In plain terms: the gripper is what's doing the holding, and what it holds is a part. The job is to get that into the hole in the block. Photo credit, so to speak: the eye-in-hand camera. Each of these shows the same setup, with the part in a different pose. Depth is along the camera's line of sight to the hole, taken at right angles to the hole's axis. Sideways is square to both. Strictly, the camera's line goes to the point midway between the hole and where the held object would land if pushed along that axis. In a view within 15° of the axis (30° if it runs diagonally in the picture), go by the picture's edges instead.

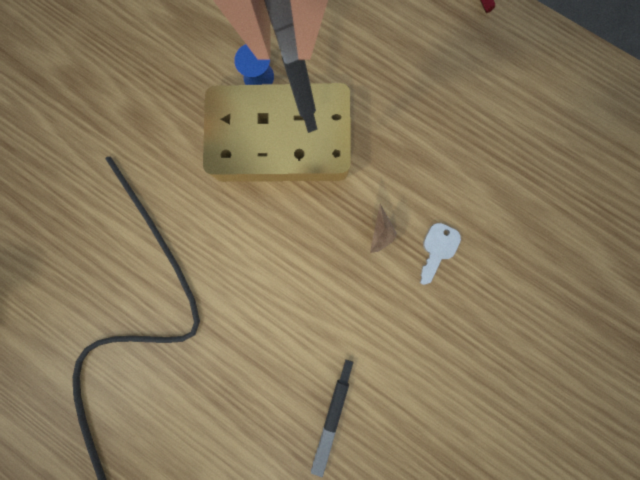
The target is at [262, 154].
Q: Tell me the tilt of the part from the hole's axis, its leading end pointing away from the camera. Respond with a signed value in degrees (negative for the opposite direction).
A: -12
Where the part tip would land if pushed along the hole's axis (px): [315, 151]

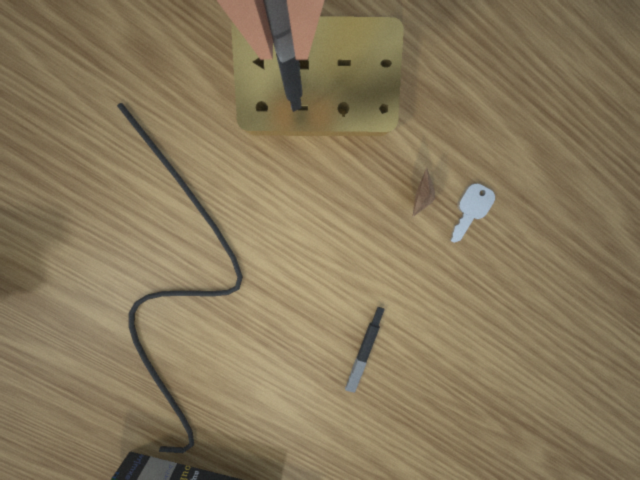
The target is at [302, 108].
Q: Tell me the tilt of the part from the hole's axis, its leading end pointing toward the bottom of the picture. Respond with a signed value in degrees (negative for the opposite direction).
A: 13
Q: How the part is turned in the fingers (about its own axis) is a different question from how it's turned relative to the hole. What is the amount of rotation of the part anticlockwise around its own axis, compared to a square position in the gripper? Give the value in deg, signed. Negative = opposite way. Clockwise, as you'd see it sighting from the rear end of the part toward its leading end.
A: 27
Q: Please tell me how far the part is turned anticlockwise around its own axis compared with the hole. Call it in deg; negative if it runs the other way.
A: 27
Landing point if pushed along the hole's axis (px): [298, 114]

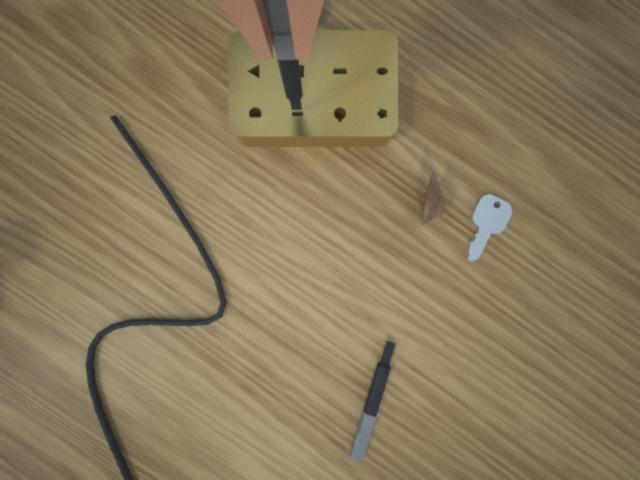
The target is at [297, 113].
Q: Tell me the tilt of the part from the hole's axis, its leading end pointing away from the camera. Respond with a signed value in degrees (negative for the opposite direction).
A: 0
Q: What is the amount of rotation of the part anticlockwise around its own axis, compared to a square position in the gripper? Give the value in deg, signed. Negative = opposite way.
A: 0
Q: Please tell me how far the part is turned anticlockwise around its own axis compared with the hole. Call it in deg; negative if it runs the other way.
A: 0
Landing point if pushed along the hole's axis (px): [297, 113]

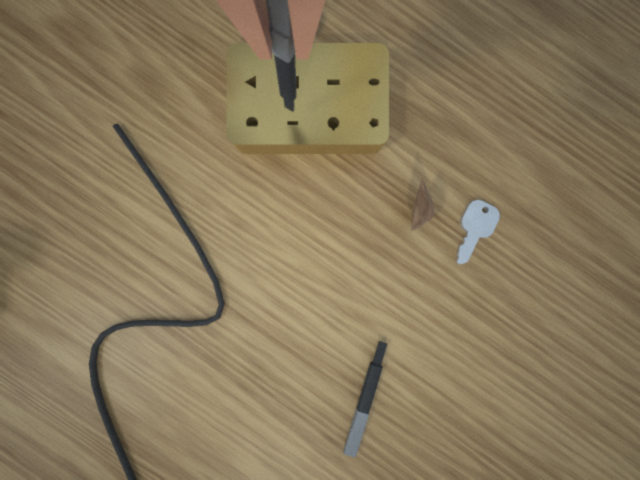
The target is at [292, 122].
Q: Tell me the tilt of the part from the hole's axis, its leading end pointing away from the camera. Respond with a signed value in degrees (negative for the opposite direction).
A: 1
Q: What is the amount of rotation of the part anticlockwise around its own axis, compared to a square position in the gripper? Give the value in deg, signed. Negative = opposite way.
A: -29
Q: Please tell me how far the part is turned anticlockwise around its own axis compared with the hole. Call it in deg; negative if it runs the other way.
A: -29
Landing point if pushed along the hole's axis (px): [291, 118]
